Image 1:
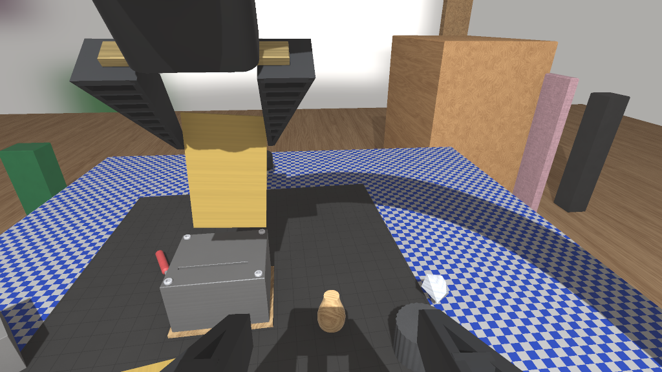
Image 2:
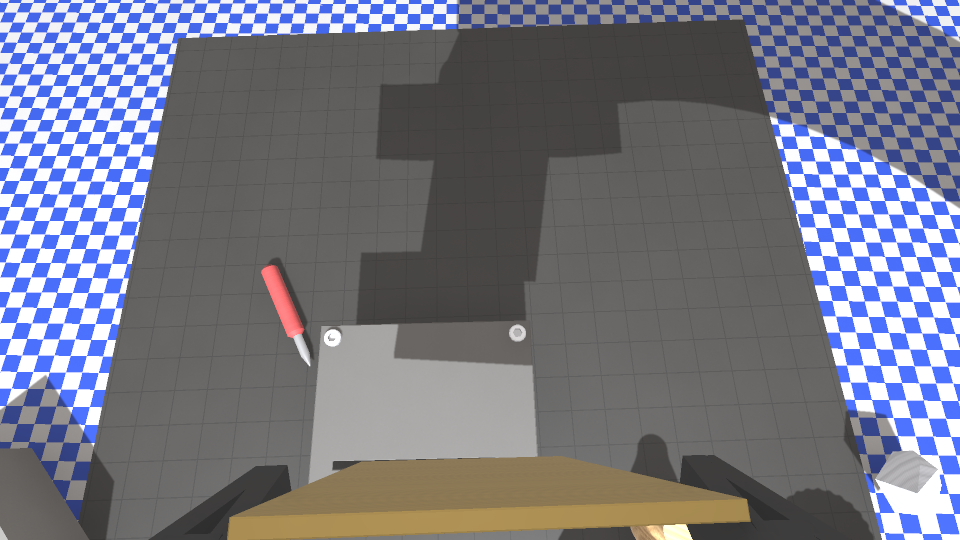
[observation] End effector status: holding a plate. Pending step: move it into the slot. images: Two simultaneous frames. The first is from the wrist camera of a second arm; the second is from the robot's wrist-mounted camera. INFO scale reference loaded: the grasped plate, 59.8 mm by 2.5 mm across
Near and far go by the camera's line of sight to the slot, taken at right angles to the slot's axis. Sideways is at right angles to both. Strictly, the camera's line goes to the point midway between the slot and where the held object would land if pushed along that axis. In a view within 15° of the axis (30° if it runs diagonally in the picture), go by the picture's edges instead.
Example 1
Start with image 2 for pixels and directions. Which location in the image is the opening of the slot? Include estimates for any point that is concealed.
(413, 463)
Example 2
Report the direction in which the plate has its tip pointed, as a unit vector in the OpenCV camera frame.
[-0.07, 0.30, 0.95]
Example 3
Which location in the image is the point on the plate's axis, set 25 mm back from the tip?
(467, 469)
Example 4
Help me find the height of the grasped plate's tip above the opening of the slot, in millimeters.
38.8
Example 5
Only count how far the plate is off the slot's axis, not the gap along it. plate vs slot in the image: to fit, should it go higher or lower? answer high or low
low
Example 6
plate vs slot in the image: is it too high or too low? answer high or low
high
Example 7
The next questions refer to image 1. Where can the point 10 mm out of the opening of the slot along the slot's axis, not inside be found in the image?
(211, 256)
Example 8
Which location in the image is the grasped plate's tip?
(230, 226)
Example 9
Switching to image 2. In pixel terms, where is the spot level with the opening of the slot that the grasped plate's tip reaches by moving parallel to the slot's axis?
(467, 459)
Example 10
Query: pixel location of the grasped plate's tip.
(463, 463)
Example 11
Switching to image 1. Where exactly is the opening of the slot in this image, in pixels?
(213, 265)
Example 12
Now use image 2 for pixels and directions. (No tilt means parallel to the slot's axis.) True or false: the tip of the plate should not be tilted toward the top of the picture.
True
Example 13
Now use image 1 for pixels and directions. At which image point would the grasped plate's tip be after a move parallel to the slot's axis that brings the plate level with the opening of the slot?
(236, 262)
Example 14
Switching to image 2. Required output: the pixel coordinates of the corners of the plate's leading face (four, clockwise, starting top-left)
(362, 461), (560, 455), (561, 464), (361, 470)
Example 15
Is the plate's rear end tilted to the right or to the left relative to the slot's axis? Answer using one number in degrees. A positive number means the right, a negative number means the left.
+5
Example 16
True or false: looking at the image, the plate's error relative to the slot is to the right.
True
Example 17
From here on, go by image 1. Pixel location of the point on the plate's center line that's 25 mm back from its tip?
(229, 201)
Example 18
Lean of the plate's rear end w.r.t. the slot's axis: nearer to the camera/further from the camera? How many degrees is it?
3° nearer
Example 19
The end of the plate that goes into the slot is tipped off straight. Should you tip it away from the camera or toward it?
toward
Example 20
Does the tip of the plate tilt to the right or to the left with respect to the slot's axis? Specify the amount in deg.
4° left
